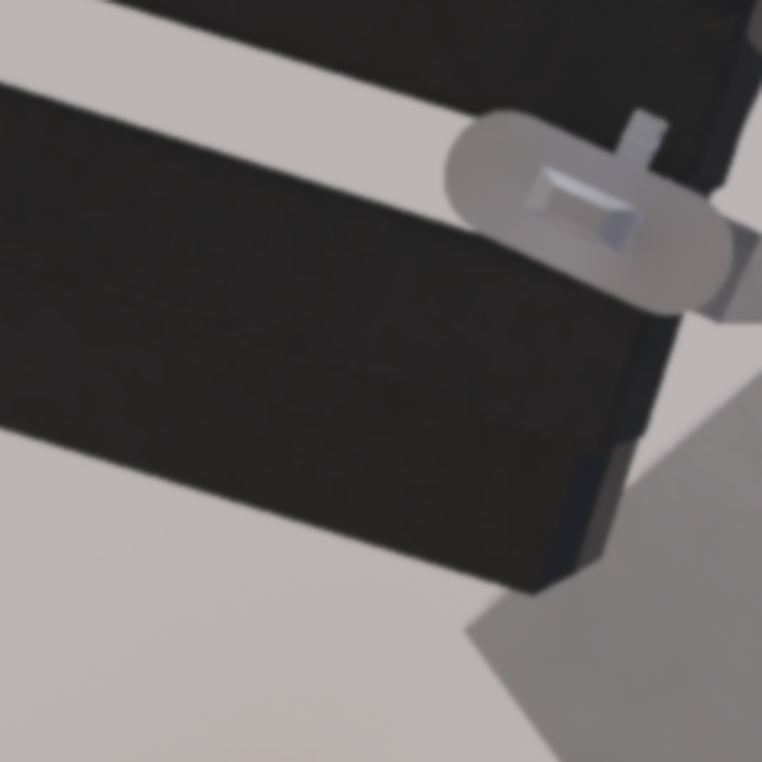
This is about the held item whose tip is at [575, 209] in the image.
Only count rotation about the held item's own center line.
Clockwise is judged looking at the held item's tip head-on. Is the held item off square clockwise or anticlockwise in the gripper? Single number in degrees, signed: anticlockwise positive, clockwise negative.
-7
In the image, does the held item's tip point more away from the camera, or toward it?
Toward
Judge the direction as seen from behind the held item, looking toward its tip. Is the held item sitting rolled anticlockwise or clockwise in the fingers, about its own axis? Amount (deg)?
Anticlockwise, 7°
